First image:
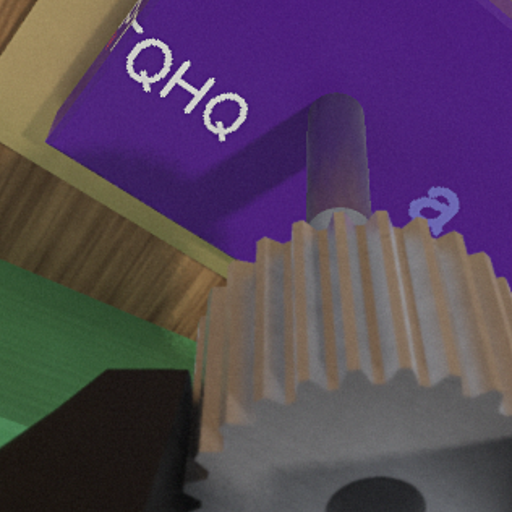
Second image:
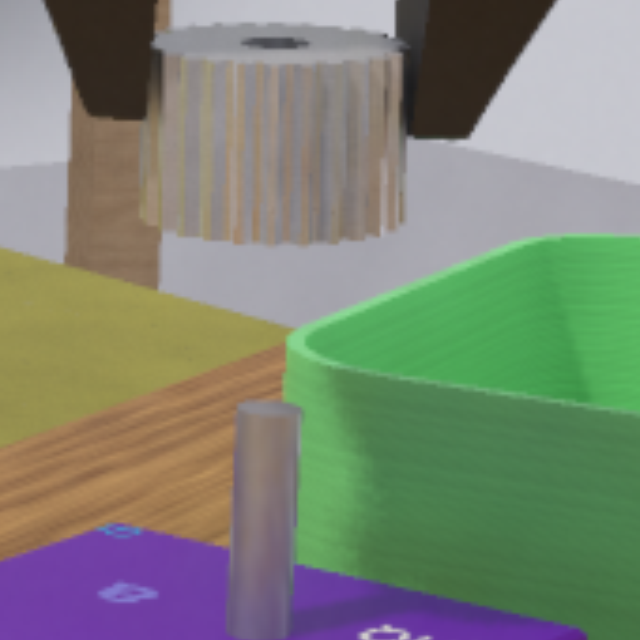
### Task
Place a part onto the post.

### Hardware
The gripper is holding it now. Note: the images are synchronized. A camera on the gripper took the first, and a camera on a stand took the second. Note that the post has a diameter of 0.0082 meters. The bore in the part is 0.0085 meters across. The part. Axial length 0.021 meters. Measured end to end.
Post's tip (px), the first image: [339, 235]
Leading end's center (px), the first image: [358, 344]
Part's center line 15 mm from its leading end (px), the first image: [369, 455]
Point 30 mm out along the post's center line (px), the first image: [345, 413]
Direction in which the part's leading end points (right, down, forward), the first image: [-0.05, -0.61, 0.79]
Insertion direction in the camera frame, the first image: [-0.02, -0.63, 0.78]
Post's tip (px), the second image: [269, 408]
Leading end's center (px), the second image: [272, 217]
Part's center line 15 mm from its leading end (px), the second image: [274, 95]
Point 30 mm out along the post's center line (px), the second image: [282, 169]
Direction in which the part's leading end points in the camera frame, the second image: [-0.02, 0.97, 0.24]
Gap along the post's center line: 25 mm
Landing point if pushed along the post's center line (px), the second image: [261, 416]
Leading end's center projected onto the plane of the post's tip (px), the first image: [351, 205]

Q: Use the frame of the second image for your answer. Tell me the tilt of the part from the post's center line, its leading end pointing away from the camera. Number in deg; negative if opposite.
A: 2

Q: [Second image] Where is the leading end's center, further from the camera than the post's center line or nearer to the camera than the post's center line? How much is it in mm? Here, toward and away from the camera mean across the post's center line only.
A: 4 mm nearer

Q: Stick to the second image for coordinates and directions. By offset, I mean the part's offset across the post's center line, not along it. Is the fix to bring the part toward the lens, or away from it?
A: Away from the lens, 4 mm.

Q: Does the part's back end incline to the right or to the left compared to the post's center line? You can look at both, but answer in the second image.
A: Left

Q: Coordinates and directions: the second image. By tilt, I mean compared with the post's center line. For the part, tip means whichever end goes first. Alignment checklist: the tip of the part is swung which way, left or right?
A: right
